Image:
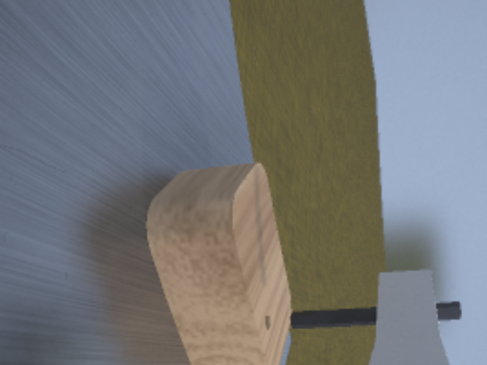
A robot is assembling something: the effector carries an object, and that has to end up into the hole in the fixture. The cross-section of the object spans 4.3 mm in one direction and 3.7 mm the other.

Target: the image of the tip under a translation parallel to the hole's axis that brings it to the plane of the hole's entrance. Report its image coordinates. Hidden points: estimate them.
(267, 321)
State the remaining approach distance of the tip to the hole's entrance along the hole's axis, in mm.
6.1 mm
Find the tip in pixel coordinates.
(291, 320)
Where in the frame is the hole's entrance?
(267, 321)
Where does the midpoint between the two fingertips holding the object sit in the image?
(406, 299)
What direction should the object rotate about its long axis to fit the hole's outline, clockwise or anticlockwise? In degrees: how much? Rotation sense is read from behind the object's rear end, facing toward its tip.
Can't tell exactly from this view: somewhere between 10° clockwise and 38° anticlockwise. A closer look or another angle would help.
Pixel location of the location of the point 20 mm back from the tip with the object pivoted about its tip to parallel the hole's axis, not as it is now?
(374, 316)
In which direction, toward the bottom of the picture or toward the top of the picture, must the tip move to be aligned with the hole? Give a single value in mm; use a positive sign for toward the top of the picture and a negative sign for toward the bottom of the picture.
-0.1
